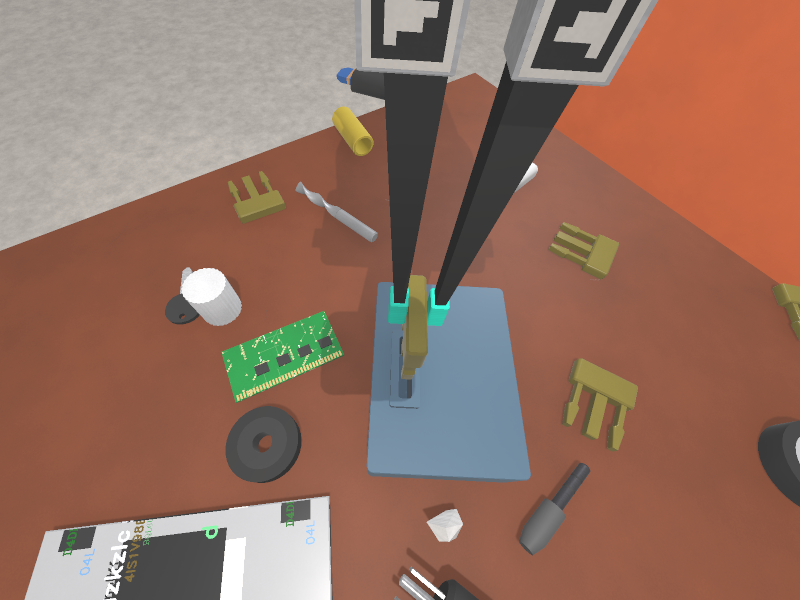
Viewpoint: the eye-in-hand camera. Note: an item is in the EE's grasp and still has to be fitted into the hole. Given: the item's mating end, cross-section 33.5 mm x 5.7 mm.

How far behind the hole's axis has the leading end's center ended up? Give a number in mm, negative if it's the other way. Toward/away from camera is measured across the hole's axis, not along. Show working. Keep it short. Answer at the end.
Leading end at [406, 351], hole at [405, 366]
Gap along the axis ≈ 10.5 mm
Pushed straight in, it lands at [404, 358]
Its miss has a component of 7.6 px away from the viewer
Scale that way ≈ 1.73 px/mm
Offset = 7.6 / 1.73 = 4.4 mm
So: 4.4
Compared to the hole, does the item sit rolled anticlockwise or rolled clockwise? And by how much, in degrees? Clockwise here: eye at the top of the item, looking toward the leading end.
0°
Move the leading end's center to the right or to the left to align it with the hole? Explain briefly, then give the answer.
Leading end at [406, 351], hole at [405, 366]
Gap along the axis ≈ 10.5 mm
Pushed straight in, it lands at [404, 358]
Its miss has a component of 2.6 px to the left
Scale that way ≈ 1.83 px/mm
Offset = 2.6 / 1.83 = 1.4 mm
So: Right
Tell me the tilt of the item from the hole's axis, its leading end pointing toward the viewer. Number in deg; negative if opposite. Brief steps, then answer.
If it were straight, the item would be seen about 22° from end-on
It's seen about 22° from end-on
Its top leans 22 - 22 = 0°
So: 0
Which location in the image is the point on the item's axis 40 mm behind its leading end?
[415, 316]
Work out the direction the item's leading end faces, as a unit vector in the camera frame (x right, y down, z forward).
[-0.04, 0.50, 0.87]
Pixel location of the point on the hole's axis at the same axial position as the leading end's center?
[407, 359]
